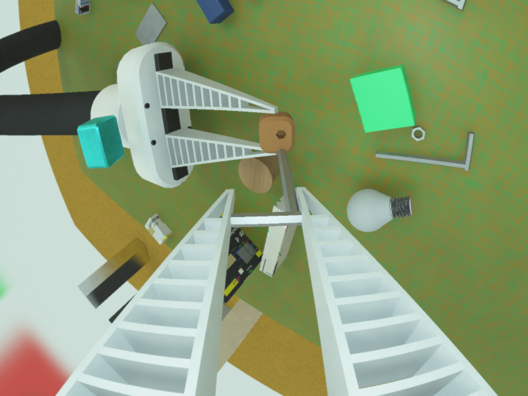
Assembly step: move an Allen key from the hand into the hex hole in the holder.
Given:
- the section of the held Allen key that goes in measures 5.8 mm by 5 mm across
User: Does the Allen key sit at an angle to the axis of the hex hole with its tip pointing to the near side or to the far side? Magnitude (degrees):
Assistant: 0°
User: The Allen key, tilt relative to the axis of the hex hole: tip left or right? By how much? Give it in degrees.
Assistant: 0°
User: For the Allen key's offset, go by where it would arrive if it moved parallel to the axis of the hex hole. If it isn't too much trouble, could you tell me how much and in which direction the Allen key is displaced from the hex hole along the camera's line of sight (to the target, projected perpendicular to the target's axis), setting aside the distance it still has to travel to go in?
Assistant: 11.7 mm away from the camera
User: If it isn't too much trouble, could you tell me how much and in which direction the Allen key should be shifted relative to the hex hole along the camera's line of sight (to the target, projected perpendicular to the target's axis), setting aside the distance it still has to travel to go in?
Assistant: 11.7 mm toward the camera
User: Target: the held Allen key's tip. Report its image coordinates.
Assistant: (281, 152)
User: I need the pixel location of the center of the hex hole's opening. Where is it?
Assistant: (281, 134)
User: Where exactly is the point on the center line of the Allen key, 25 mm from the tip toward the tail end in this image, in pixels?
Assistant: (285, 168)
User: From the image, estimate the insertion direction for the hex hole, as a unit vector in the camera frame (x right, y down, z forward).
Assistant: [-0.01, -0.49, 0.87]
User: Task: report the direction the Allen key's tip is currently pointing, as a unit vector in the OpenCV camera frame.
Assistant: [-0.01, -0.49, 0.87]
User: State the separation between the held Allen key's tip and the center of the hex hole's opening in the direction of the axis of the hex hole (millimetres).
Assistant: 0.1
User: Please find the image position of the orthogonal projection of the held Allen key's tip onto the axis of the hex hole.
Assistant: (281, 134)
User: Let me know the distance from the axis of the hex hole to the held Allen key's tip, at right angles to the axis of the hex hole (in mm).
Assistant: 11.8
